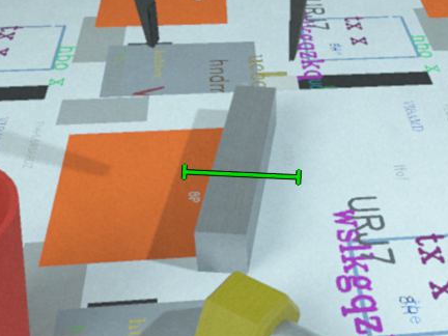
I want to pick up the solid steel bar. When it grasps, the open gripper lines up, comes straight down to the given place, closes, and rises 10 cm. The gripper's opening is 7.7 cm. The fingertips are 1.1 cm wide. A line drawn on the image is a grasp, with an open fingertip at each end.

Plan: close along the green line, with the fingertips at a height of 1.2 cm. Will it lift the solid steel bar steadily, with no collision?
Yes
